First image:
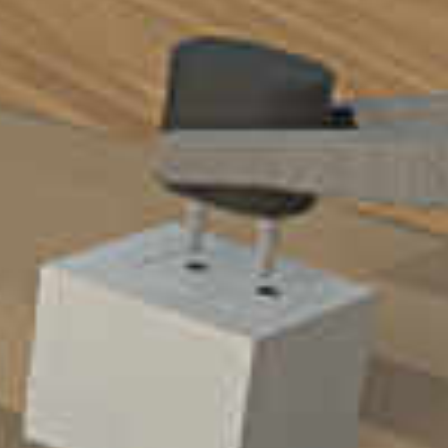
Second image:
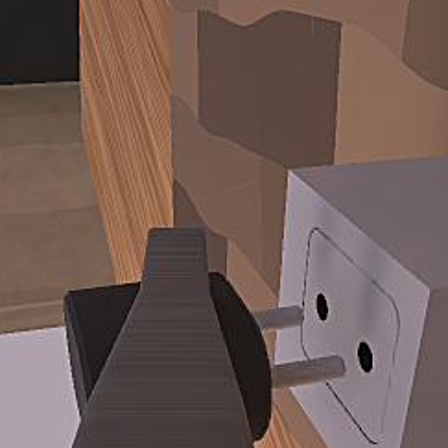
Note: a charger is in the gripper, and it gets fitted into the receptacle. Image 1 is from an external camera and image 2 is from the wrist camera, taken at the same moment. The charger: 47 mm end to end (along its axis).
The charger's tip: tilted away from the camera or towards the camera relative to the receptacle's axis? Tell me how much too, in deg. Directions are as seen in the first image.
away, 0.7 degrees
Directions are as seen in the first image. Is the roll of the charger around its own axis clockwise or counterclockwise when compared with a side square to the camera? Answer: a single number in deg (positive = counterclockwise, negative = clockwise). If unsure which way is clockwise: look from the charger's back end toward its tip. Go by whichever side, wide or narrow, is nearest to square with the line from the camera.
-31.9
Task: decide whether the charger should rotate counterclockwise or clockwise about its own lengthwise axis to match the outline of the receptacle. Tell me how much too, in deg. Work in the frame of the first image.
0.0 degrees
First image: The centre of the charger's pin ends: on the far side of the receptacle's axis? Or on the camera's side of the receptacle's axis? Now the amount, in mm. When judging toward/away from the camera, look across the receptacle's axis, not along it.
camera's side, 1.1 mm
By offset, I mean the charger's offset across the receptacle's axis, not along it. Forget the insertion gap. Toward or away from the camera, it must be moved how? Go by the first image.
Away from the camera
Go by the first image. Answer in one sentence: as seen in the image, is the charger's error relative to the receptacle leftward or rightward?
Its error is leftward.
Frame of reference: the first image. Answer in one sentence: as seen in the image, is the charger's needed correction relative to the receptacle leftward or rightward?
Its needed correction is rightward.
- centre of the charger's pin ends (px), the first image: (226, 263)
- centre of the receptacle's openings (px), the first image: (232, 279)
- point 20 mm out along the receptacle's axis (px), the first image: (244, 193)
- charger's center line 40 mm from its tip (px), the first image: (248, 87)
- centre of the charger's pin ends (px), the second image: (319, 339)
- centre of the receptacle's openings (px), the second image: (342, 330)
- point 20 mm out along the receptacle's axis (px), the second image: (242, 345)
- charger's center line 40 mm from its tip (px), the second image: (113, 371)
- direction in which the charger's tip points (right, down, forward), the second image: [0.97, -0.14, 0.21]
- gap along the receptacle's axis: 4.0 mm
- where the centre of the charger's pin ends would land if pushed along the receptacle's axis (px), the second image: (338, 336)
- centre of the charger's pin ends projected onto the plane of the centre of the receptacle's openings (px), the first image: (223, 279)
